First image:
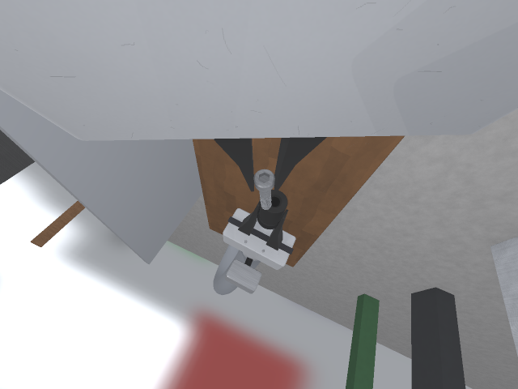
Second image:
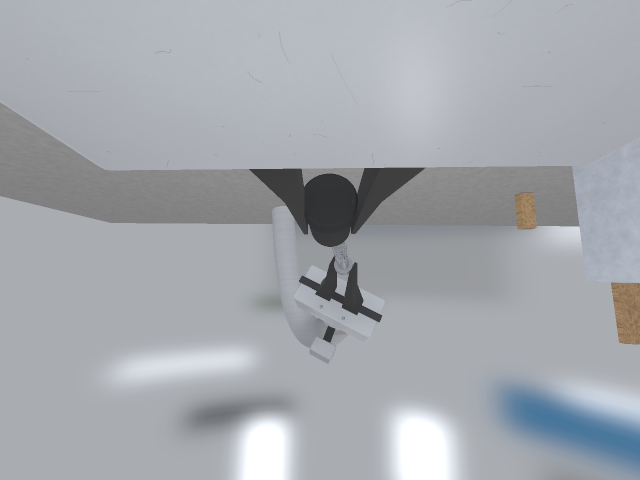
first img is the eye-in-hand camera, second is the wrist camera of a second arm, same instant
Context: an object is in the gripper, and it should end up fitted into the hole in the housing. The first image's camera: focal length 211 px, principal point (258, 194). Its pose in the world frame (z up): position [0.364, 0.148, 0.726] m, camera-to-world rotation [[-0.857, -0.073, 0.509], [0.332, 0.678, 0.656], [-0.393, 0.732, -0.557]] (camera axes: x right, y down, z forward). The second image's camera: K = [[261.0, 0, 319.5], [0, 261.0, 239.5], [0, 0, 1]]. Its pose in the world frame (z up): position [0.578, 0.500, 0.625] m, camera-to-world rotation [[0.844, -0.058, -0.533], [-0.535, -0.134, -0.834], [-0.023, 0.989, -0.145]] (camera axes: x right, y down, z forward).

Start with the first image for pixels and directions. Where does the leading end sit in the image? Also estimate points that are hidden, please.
(266, 205)
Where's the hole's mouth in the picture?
(274, 200)
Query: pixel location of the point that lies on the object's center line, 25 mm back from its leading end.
(265, 196)
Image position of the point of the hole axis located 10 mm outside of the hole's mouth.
(276, 197)
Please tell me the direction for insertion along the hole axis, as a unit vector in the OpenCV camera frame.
[-0.08, 0.47, 0.88]
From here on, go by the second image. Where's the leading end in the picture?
(338, 244)
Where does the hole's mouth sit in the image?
(330, 227)
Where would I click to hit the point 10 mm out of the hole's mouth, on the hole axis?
(330, 231)
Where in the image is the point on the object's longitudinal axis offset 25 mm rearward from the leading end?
(340, 254)
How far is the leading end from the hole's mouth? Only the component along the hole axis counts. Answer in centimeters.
Unclear at this size: roughly 0.00 to 1.60 cm. A closer look would help.
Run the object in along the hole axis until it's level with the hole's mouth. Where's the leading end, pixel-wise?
(338, 242)
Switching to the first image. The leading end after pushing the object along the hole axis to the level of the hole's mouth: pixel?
(265, 207)
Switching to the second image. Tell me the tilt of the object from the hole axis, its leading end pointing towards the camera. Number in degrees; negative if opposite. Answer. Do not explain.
-6
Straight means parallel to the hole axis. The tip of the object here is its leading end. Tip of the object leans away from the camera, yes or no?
Yes
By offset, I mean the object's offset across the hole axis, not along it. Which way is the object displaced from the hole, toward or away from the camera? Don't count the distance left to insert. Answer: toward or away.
toward
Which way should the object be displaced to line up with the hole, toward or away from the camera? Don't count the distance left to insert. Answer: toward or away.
away
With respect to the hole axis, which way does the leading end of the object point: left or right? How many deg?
5° left
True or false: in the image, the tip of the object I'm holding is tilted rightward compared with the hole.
False
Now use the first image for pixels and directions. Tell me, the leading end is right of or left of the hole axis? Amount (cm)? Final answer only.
0.82 cm left
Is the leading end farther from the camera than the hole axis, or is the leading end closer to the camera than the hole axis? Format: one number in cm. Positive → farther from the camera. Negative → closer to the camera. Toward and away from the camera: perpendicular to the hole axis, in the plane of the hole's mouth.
-1.11
